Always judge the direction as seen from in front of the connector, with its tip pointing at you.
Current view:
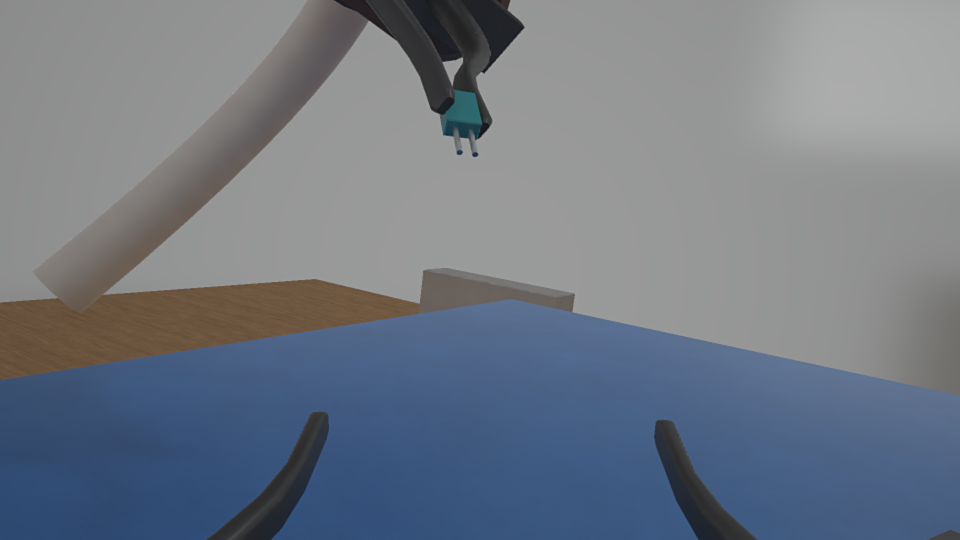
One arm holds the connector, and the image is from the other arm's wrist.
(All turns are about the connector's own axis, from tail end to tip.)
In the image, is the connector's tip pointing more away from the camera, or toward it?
toward
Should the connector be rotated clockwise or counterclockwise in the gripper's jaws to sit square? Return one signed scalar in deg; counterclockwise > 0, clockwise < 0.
-28.6
